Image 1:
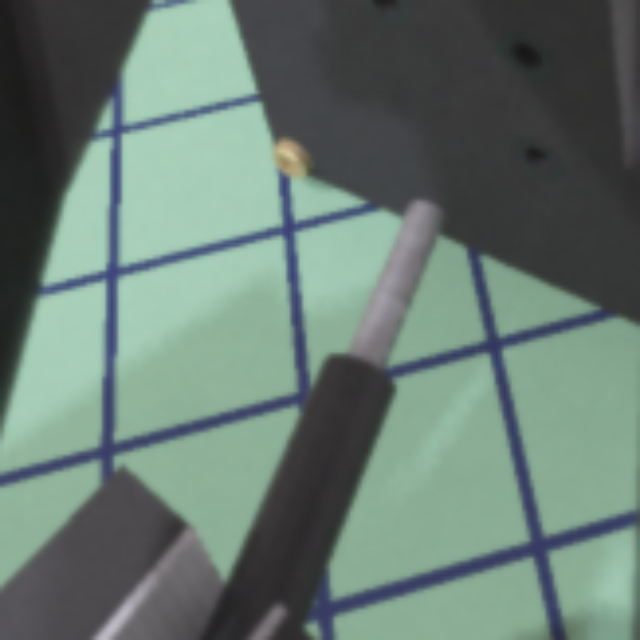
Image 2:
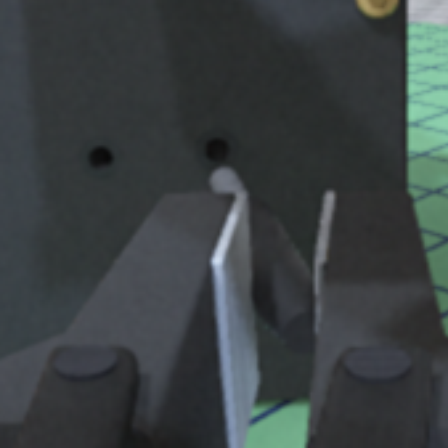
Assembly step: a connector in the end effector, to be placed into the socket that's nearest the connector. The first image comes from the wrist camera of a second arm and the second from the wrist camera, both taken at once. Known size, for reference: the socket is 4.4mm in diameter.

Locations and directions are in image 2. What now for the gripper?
Swing the connector's rear end 10 degrees left, pivoting on its tip. Shift the connector 1 mm left and 3 mm away from the camera. Then guide it straight in.
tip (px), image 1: [429, 208]
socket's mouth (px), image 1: [526, 55]
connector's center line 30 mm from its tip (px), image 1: [304, 510]
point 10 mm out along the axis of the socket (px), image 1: [484, 119]
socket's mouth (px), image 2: [217, 150]
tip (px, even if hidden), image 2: [223, 179]
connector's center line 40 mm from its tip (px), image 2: [285, 294]
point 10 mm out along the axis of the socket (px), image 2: [216, 168]
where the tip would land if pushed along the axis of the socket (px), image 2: [225, 134]
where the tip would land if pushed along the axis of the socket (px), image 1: [535, 44]
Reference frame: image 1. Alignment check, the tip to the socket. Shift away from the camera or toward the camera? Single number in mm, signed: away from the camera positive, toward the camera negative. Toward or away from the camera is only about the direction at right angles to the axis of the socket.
3
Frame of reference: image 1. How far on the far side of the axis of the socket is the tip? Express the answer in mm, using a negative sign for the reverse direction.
-3
